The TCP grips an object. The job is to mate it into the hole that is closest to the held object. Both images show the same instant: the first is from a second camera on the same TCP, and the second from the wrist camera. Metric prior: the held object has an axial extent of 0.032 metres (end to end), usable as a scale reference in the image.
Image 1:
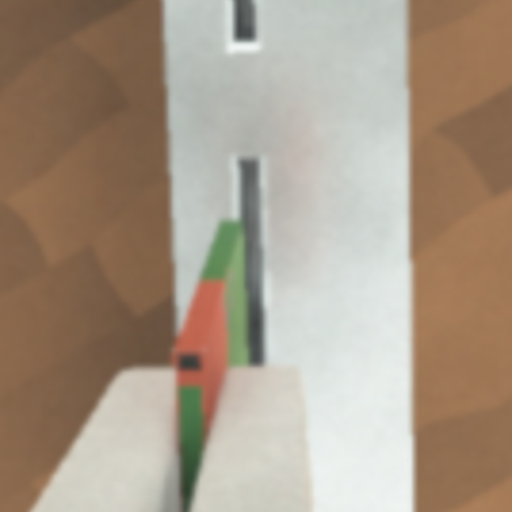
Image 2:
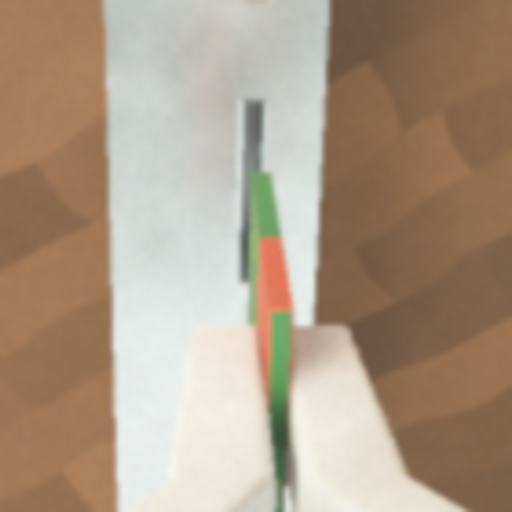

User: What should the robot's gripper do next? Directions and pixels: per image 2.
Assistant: It's lined up and straight, so guide it straight in.
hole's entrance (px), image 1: [251, 265]
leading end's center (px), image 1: [236, 340]
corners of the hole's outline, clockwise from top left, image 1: [237, 159], [259, 159], [266, 368], [244, 369]
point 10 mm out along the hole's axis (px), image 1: [245, 296]
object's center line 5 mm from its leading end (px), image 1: [231, 360]
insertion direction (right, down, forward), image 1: [-0.07, -0.18, 0.98]
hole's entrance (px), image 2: [251, 198]
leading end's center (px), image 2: [257, 275]
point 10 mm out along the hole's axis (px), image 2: [254, 229]
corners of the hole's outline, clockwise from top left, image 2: [243, 103], [263, 103], [258, 286], [239, 286]
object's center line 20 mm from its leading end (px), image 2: [268, 364]
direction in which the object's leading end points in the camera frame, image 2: [0.00, -0.46, 0.89]
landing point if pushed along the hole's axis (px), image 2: [250, 199]
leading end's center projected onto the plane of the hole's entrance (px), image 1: [252, 264]
